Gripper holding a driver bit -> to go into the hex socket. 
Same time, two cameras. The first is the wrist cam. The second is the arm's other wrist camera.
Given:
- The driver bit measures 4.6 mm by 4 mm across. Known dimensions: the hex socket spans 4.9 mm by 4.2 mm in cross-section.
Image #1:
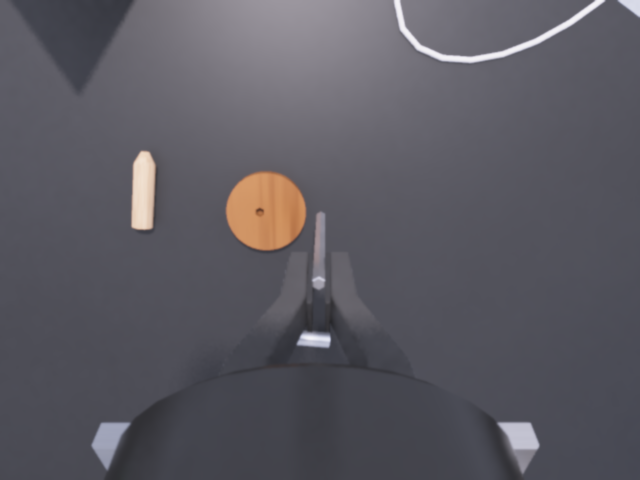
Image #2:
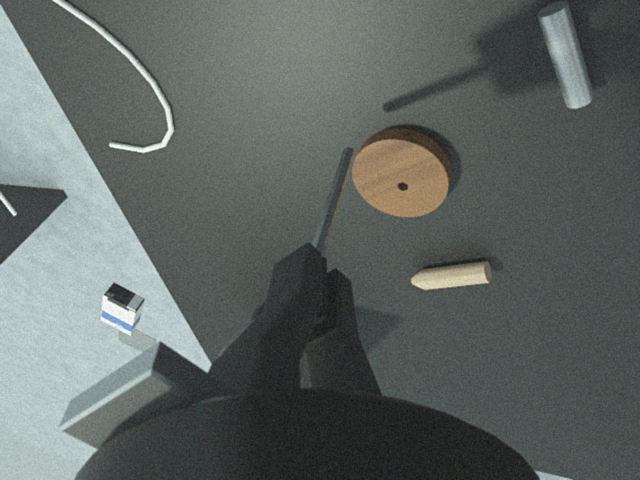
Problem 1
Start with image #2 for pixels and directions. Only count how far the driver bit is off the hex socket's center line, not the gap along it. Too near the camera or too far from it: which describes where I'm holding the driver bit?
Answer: Too near the camera.
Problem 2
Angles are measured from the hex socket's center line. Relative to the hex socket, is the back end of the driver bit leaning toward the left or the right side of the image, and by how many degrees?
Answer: Toward the right side, 5.8 degrees
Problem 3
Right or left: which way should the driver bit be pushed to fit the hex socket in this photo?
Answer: It should be pushed to the right.
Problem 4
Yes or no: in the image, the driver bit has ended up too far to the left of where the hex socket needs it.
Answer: Yes
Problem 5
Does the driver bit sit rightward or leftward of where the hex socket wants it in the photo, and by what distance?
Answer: Leftward, 24.0 mm
